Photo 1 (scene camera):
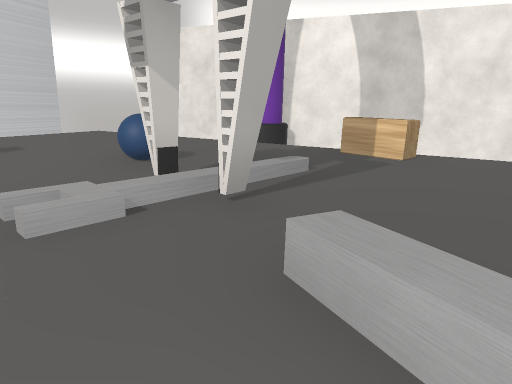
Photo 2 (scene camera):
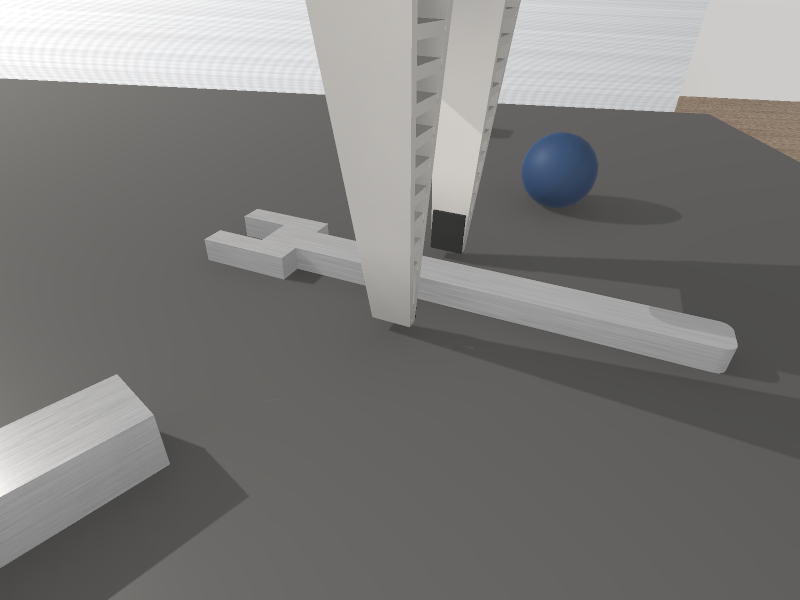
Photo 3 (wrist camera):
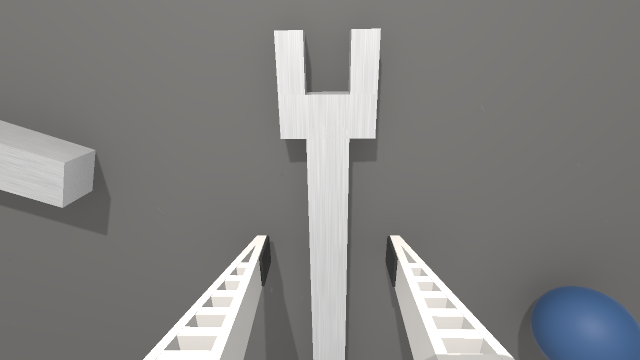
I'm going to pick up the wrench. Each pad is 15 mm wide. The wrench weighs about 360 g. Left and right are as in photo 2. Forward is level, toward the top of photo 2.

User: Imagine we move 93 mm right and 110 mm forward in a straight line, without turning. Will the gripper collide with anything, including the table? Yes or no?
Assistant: Yes
